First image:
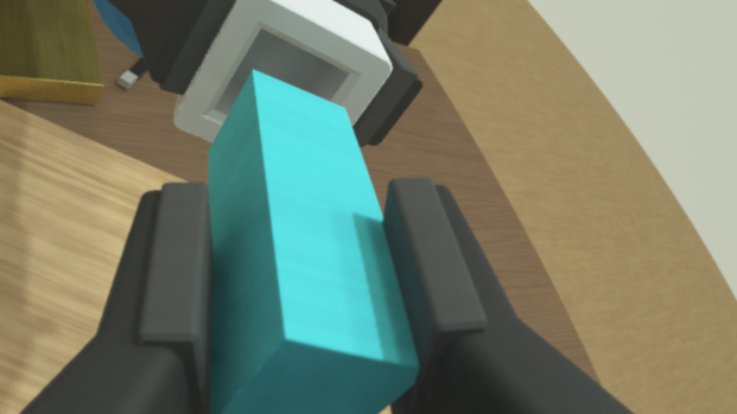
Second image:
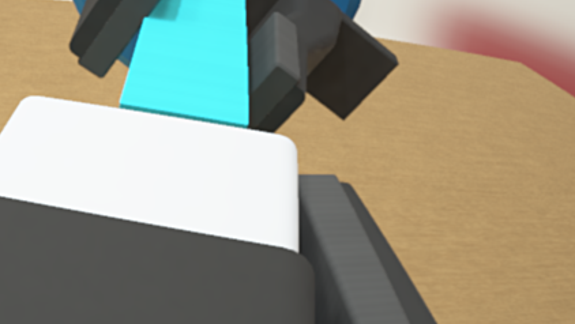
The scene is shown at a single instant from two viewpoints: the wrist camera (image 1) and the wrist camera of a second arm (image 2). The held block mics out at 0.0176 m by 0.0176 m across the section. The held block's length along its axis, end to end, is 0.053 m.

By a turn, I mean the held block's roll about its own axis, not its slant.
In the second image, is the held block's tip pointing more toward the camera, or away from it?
toward
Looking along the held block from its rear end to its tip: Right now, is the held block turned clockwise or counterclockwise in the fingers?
clockwise
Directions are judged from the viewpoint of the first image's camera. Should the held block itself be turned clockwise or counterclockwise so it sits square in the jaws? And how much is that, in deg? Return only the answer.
26.9° counterclockwise
